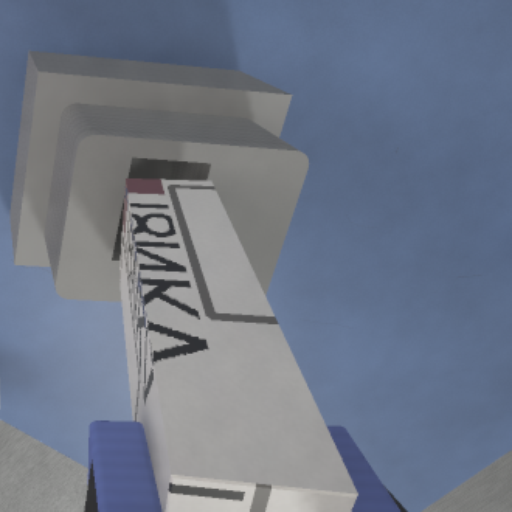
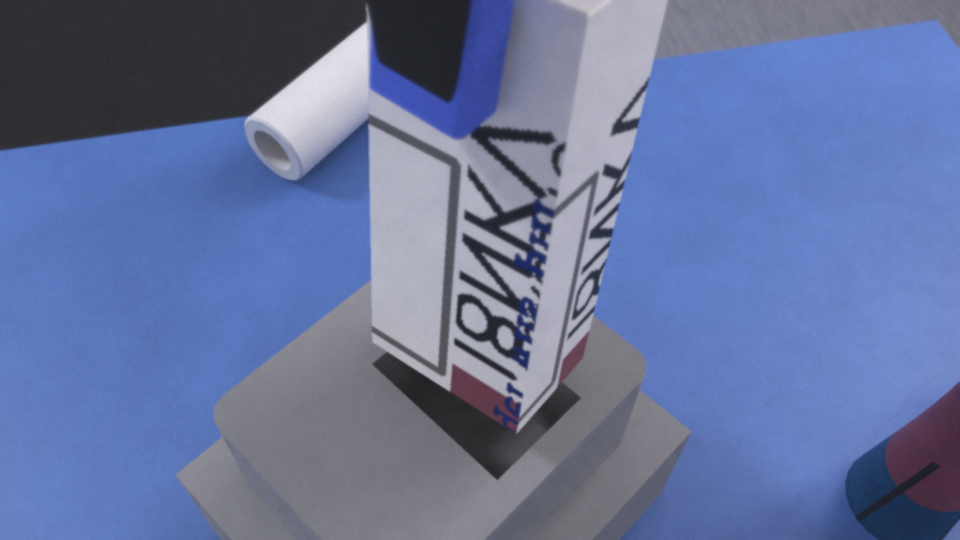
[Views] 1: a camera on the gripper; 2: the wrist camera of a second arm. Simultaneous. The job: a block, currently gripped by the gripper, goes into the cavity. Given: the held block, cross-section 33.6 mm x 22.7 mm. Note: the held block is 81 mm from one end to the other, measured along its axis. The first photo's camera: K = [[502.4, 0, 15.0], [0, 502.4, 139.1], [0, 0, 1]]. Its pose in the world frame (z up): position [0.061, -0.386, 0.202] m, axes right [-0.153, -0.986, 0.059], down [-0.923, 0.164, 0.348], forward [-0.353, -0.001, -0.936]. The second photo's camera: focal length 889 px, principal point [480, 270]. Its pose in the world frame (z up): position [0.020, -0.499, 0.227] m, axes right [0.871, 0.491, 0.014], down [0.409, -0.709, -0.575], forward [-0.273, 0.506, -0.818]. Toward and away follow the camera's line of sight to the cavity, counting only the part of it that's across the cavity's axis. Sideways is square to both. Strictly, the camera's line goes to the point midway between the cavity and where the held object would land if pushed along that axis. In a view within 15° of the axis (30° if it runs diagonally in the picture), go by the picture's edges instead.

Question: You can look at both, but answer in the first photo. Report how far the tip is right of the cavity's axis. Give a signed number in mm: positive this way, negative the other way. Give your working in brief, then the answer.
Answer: Tip at [162, 230], cavity at [159, 213]
Gap along the axis ≈ 8.2 mm
Pushed straight in, it lands at [153, 216]
Its miss has a component of 7.0 px left
Scale that way ≈ 3.35 px/mm
Offset = 7.0 / 3.35 = 2.1 mm
=> -2.1
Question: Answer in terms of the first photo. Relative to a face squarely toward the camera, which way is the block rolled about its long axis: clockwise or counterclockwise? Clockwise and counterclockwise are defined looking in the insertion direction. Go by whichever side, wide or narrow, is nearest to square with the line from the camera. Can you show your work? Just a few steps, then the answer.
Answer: Across its tip, its midline runs from [122, 228] to [203, 232]
Square to the camera, that would run from [123, 237] to [203, 223]
So it's rolled about 16° clockwise
=> Clockwise
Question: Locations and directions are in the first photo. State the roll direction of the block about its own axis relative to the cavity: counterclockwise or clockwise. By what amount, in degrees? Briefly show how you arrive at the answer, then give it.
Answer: Across its tip, its midline runs from [122, 228] to [203, 232]
Matched to the cavity, that would run from [122, 224] to [202, 236]
So it's rolled about 8° counterclockwise
=> Counterclockwise, 8°
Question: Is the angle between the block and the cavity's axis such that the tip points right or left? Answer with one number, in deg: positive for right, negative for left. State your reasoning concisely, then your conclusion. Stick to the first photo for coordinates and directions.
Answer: Tip at [162, 230]
50 mm back along its center line: [197, 375]
If it were straight, that would be at [248, 363]
The difference has a component of 49.0 px left
At about 5.14 px/mm, that's 49.0 / 5.14 = 9.5 mm
Its rear end leans asin(9.5 / 50) = 11° that way, so its tip points right
=> 11
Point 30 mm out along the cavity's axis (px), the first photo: [199, 272]
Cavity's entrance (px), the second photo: [475, 380]
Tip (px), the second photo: [477, 351]
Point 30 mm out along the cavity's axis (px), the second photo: [477, 297]
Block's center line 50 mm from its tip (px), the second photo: [501, 137]
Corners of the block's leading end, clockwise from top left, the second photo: [372, 342], [445, 279], [582, 359], [516, 434]
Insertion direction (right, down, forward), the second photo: [-0.01, 0.57, 0.82]
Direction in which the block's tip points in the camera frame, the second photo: [-0.07, 0.72, 0.69]
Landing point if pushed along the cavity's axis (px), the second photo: [477, 371]
